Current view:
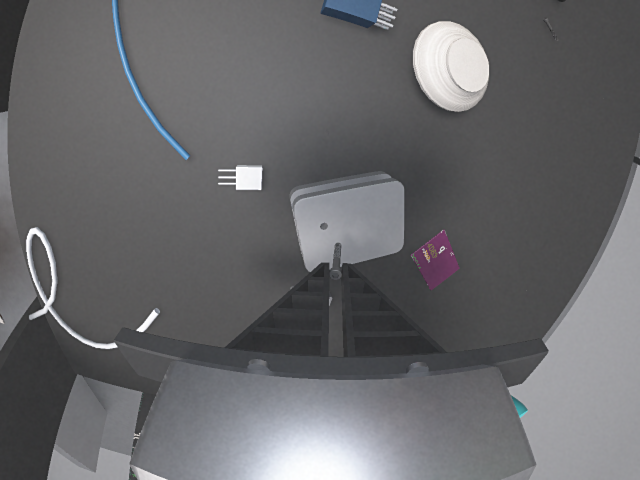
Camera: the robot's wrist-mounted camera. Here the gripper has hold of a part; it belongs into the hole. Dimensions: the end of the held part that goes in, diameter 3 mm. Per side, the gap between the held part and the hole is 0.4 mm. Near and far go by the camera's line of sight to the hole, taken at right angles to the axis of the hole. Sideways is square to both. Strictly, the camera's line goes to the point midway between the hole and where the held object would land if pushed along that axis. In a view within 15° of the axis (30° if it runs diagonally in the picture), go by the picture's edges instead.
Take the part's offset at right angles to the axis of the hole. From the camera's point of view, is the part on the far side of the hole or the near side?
The far side
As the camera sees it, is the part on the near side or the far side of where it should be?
the far side
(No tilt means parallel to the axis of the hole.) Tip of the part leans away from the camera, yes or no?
Yes
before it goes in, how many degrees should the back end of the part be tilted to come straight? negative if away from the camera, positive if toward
-8°
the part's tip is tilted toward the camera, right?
no
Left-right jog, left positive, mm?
1.8 mm
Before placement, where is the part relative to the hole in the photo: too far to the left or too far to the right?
It's too far to the right.
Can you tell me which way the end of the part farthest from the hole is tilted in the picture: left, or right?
Left
